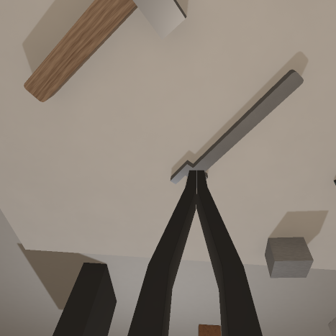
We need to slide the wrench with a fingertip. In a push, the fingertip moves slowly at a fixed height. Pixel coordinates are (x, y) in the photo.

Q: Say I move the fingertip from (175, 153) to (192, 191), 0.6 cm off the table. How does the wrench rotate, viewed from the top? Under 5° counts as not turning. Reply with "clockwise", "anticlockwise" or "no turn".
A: anticlockwise
